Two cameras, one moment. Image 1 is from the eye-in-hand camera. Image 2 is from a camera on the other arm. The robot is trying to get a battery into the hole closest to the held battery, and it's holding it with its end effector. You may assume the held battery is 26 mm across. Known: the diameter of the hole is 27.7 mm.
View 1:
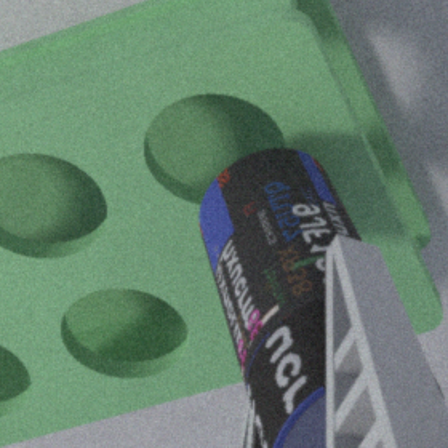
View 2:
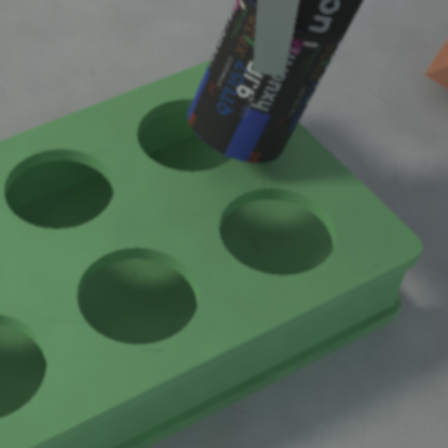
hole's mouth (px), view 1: (215, 151)
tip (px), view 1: (265, 205)
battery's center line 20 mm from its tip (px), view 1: (297, 282)
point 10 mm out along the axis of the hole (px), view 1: (209, 190)
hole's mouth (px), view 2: (189, 134)
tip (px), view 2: (235, 131)
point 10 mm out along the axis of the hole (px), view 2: (191, 104)
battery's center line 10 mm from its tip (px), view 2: (250, 98)
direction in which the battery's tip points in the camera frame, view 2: [-0.28, 0.70, 0.66]
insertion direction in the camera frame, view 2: [0.02, 0.63, 0.77]
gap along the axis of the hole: 0.006 m
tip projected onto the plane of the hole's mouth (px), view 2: (233, 149)
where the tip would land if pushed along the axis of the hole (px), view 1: (267, 181)

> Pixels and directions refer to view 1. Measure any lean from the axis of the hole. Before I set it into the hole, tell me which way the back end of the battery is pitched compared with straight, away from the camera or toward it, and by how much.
Toward the camera by 7°

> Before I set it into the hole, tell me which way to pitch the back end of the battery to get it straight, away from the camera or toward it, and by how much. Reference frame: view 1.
Away from the camera by 7°

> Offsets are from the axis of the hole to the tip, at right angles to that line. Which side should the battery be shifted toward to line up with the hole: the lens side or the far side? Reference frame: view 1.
the lens side

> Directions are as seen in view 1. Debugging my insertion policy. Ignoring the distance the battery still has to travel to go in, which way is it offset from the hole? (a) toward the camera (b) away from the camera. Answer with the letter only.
b

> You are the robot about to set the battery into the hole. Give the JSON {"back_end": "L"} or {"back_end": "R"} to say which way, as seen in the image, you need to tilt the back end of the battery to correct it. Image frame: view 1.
{"back_end": "L"}

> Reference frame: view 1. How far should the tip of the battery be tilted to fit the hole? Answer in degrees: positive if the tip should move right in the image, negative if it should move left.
+18°

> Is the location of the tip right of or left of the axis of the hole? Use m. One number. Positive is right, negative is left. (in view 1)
+0.011

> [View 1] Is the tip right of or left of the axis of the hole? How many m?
0.011 m right
